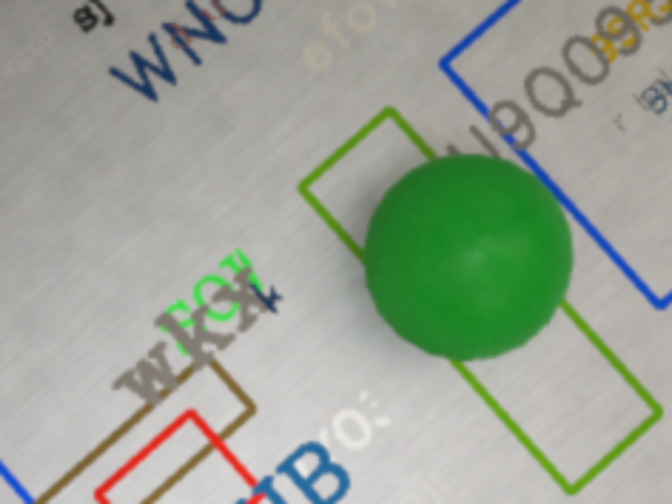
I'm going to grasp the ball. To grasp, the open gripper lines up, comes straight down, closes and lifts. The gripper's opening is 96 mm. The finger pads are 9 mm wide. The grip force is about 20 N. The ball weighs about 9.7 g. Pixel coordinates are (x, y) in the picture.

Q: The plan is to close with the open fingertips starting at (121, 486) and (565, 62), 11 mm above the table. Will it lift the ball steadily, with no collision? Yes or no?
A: No
